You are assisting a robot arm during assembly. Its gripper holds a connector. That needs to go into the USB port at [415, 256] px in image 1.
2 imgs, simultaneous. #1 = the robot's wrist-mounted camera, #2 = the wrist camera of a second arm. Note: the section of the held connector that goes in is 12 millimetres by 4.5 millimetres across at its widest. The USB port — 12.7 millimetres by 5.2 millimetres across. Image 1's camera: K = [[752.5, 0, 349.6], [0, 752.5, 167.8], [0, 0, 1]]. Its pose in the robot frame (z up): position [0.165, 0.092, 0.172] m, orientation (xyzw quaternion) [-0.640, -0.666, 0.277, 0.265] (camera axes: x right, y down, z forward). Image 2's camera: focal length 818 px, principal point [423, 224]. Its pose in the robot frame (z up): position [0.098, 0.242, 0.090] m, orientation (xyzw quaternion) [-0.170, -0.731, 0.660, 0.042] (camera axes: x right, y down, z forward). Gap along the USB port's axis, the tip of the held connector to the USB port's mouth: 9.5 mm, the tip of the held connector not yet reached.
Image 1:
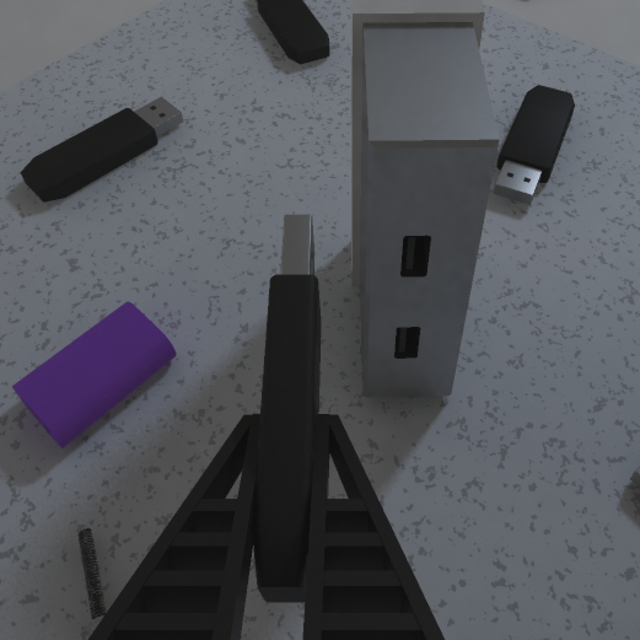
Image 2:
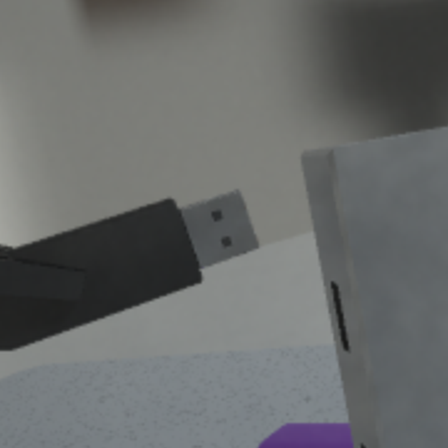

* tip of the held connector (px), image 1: [300, 233]
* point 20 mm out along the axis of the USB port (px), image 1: [424, 347]
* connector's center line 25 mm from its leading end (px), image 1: [293, 379]
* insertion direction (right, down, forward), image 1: [-0.01, -0.71, 0.71]
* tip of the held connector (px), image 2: [248, 218]
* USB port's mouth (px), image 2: [340, 316]
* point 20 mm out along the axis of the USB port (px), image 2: [227, 344]
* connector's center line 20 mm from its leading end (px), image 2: [146, 253]
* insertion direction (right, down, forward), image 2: [0.92, -0.20, 0.34]
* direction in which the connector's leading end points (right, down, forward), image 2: [0.89, -0.33, 0.30]
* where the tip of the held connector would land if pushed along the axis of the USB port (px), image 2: [296, 209]
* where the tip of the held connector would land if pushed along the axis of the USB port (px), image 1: [301, 192]
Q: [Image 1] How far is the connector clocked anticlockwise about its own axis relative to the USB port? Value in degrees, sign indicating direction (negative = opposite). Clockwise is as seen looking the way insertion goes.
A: 0.0
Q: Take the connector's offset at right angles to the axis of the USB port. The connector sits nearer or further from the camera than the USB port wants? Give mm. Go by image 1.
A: Nearer, 19.2 mm.
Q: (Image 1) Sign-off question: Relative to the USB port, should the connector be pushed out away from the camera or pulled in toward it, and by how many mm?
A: Out away from the camera, 19.2 mm
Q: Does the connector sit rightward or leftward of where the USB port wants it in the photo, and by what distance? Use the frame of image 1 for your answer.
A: Leftward, 20.4 mm
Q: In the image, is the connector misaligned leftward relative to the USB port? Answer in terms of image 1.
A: Yes
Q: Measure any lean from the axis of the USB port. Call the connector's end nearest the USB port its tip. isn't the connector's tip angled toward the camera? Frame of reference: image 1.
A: yes
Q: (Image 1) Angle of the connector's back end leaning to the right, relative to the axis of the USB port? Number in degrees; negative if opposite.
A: -1.1
